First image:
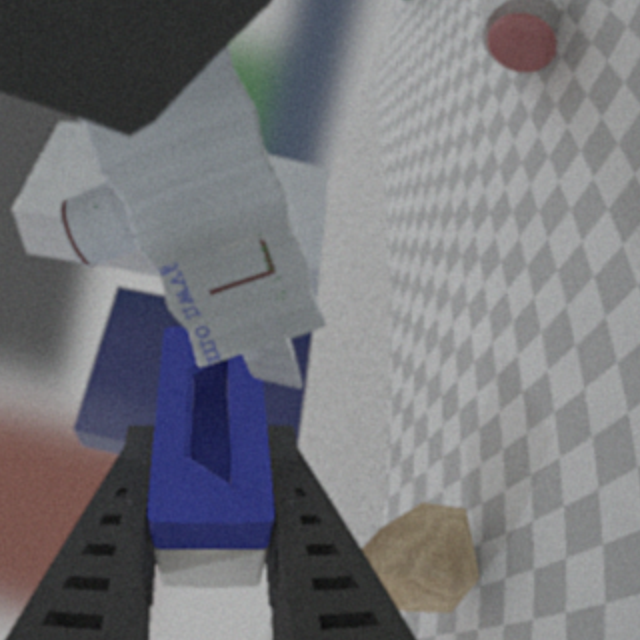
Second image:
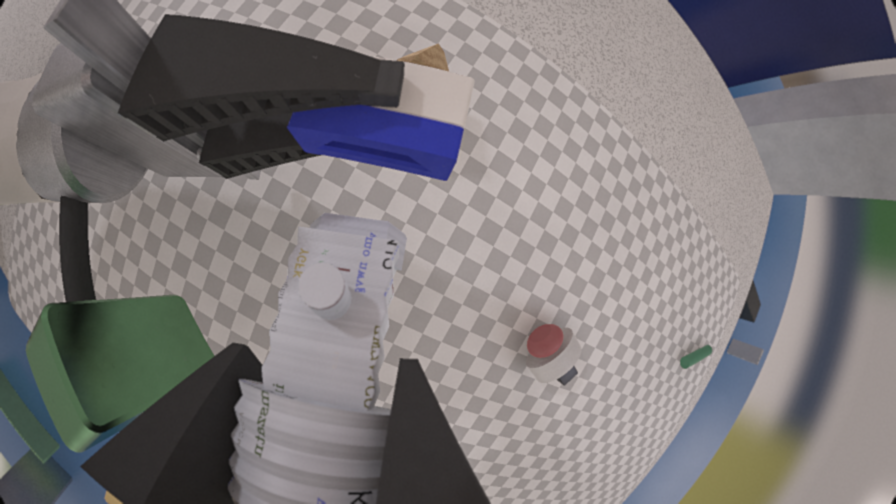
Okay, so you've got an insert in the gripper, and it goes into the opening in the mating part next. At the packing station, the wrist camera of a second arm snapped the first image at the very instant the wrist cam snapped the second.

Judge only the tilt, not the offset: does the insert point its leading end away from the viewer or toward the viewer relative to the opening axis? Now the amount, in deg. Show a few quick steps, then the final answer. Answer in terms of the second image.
If it were straight, the insert would be seen about 83° from end-on
It's seen about 62° from end-on
Its rear end leans 83 - 62 = 21° toward the viewer, so its leading end points away from the viewer
Final answer: 21° away
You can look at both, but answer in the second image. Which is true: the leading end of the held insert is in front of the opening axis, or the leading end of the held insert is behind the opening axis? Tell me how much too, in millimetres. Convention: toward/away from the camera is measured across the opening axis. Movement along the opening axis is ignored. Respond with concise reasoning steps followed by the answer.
The second image: leading end at (356, 222), opening at (371, 153)
The first image: leading end at (266, 331), opening at (210, 409)
Let g be the gap along the axis, d the offset away from the second image's camera, and s the offset to the right in the second image
s ≈ 1.1 mm
In the second image it looks 18.4 mm out along the axis: 0.94 g + 0.33 d = 18.4
In the first image it looks 7.9 mm across the axis (right is positive): 0.98 d + 0.18 s = 7.9
Solving: g = 16.8 mm, d = 7.9 mm
Final answer: 7.9 mm behind
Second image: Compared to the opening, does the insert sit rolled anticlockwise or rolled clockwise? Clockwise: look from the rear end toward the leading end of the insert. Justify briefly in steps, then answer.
Across its leading end, its midline runs from (314, 216) to (402, 228)
Matched to the opening, that would run from (313, 214) to (402, 230)
So it's rolled about 3° anticlockwise
Final answer: anticlockwise
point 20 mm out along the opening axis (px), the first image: (210, 312)
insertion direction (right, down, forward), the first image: [0.00, 0.70, 0.71]
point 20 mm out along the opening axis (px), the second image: (350, 230)
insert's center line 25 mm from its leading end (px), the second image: (336, 313)
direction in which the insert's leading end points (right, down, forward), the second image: [0.09, -0.90, 0.43]
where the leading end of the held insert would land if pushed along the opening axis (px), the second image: (372, 163)
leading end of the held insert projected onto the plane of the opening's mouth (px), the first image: (259, 410)
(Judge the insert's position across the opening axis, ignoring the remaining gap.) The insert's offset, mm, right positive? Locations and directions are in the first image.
7.9 mm
